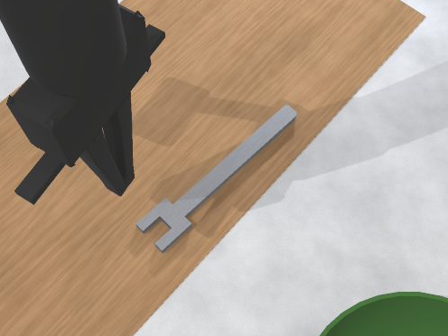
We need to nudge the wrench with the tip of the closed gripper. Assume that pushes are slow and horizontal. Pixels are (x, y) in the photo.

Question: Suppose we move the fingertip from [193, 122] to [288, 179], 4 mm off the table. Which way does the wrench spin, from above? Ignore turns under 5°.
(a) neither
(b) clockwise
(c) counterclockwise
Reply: b
